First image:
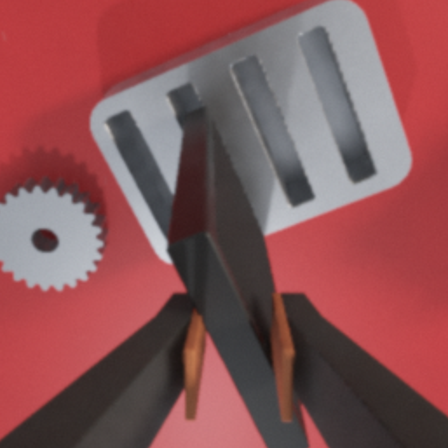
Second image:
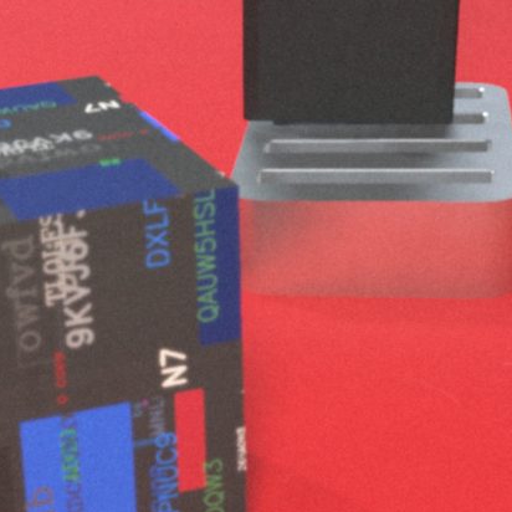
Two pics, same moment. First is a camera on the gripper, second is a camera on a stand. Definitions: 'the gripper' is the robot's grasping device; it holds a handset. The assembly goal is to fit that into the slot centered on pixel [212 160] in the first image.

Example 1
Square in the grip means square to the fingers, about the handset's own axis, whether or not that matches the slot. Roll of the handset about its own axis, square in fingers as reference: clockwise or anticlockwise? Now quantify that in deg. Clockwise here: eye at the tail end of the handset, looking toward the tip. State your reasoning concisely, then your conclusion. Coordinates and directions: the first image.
Across its tip, its midline runs from [216, 183] to [236, 175]
Square in the fingers, that would run from [215, 179] to [237, 179]
So it's rolled about 23° anticlockwise
=> 23° anticlockwise
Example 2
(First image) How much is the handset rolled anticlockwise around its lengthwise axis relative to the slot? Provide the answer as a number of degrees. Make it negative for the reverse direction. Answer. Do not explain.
-1
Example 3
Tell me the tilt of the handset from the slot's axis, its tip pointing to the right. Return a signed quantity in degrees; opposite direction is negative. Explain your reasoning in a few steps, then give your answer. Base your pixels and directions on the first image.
Tip at [226, 179]
50 mm back along its center line: [231, 227]
If it were straight, that would be at [224, 233]
The difference has a component of 6.5 px to the right
At about 3.06 px/mm, that's 6.5 / 3.06 = 2.1 mm
Its tail end leans asin(2.1 / 50) = 2° that way, so its tip points to the left
=> -2
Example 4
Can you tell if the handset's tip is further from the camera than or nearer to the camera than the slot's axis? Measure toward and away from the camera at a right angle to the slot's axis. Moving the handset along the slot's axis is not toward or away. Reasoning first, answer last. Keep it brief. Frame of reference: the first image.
The first image: tip at [226, 179], slot at [212, 160]
The second image: tip at [346, 117], slot at [378, 118]
Let g be the gap along the axis, d the offset away from the first image's camera, and s the offset to the right in the first image
s ≈ 6.3 mm
In the first image it looks 6.8 mm out along the axis: 0.33 g + 0.94 d - 0.04 s = 6.8
In the second image it looks 0.5 mm out along the axis: 0.96 g + 0.14 d - 0.25 s = 0.5
Solving: g = 1.1 mm, d = 7.1 mm
=> further
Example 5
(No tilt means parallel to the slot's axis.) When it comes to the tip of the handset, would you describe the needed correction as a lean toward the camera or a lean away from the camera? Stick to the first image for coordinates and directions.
Toward
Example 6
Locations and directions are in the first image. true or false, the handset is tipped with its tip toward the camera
false
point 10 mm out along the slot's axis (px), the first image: [211, 169]
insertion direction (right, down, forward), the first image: [0.00, -0.43, 0.91]
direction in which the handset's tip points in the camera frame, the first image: [-0.05, -0.38, 0.92]
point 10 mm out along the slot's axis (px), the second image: [378, 86]
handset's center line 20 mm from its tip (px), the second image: [348, 53]
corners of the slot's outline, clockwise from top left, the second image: [274, 114], [486, 112], [487, 123], [271, 124]
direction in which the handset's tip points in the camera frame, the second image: [0.07, 0.89, 0.45]
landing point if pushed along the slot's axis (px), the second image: [346, 121]
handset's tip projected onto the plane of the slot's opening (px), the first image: [226, 178]
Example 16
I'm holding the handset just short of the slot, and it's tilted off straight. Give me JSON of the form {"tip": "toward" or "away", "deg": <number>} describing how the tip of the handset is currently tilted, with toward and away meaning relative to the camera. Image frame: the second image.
{"tip": "away", "deg": 4}
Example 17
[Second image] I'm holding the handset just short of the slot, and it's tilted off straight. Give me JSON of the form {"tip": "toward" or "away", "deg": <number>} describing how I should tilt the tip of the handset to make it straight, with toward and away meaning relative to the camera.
{"tip": "toward", "deg": 4}
